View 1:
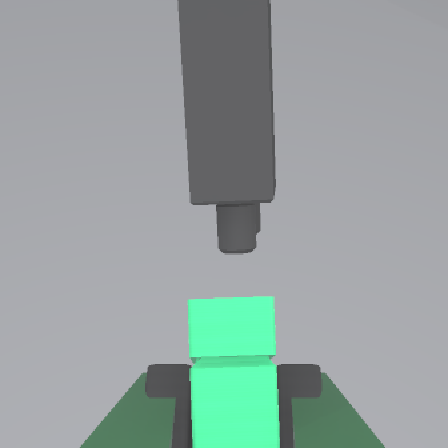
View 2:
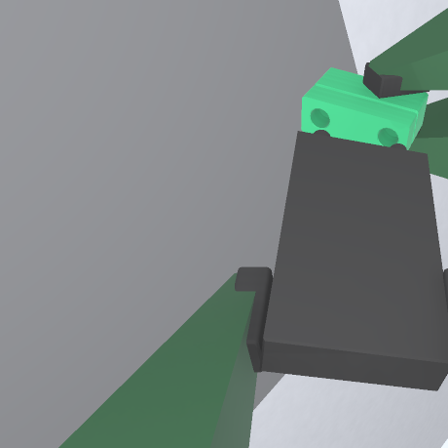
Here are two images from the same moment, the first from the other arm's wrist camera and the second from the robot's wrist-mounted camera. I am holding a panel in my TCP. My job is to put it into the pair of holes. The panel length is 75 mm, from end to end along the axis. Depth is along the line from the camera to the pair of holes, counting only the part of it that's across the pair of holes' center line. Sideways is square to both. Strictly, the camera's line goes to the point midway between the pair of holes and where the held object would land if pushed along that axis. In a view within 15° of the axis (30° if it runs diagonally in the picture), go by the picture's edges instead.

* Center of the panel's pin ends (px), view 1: (241, 242)
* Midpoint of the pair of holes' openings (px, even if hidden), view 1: (229, 312)
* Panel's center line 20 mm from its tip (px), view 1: (235, 107)
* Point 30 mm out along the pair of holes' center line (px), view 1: (222, 132)
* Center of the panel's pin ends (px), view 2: (360, 143)
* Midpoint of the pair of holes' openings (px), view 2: (353, 128)
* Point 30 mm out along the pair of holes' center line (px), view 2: (314, 181)
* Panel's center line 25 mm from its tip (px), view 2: (358, 198)
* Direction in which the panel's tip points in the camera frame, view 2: [0.01, -0.72, 0.69]
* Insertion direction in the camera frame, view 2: [0.33, -0.65, 0.69]
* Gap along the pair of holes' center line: 10.3 mm
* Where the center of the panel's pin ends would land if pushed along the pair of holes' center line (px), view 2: (371, 126)
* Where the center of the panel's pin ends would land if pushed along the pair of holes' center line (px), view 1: (244, 307)
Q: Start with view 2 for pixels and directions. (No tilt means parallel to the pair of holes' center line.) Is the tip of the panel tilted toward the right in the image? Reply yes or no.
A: no
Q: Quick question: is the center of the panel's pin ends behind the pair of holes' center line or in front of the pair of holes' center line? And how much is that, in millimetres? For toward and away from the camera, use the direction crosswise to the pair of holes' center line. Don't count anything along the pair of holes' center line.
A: In front, 4.4 mm
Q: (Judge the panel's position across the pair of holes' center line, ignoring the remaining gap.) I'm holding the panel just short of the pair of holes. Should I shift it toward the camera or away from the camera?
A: I should shift it away from the camera.
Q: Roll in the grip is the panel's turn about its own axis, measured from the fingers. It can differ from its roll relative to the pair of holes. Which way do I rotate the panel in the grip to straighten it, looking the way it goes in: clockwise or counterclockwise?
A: counterclockwise
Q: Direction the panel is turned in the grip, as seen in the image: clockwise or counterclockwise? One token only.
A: clockwise
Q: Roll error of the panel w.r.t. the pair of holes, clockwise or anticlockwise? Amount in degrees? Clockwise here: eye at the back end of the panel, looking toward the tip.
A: Clockwise, 5.6°
